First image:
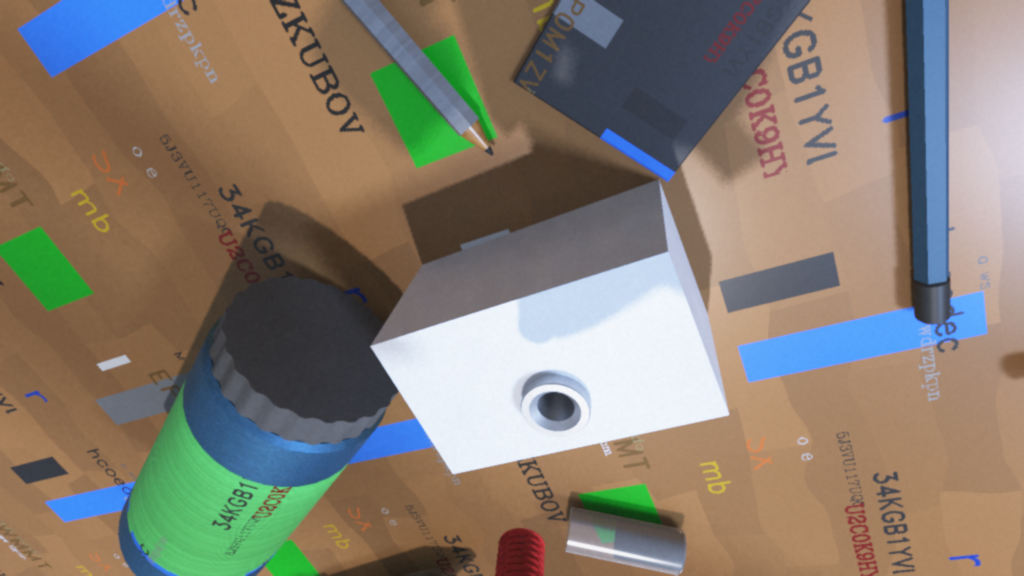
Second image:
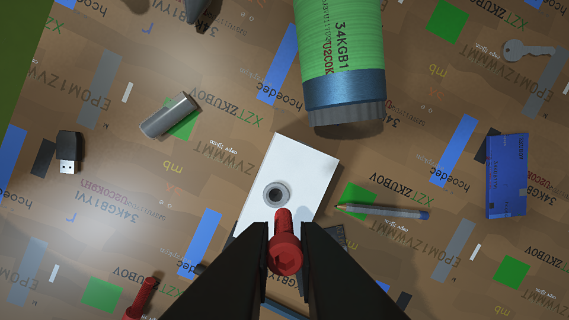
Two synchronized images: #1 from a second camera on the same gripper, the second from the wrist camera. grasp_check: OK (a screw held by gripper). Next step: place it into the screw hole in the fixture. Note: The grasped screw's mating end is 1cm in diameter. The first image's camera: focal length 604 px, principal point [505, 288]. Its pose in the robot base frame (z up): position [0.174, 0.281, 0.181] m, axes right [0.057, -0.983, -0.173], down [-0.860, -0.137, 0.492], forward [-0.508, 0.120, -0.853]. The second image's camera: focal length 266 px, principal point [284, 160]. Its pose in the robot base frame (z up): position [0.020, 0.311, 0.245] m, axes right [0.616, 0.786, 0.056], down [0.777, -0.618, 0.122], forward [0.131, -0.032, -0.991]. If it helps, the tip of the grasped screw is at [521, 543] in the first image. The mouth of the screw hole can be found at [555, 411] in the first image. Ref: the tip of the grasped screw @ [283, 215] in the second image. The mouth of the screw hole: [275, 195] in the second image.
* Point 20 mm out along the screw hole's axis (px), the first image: [546, 465]
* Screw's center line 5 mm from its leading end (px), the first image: [520, 563]
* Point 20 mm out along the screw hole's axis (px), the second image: [276, 203]
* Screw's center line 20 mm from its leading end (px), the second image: [283, 231]
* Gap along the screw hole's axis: 44.2 mm
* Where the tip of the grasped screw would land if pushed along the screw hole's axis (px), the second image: [280, 195]
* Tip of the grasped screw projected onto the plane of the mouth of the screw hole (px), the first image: [546, 404]
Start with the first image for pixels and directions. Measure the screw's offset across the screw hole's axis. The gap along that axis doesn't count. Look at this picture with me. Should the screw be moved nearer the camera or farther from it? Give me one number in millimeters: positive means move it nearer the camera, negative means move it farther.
-1.8 mm
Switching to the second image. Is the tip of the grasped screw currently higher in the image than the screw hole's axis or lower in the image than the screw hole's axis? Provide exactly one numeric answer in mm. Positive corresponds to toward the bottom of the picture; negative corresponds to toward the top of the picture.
-0.1
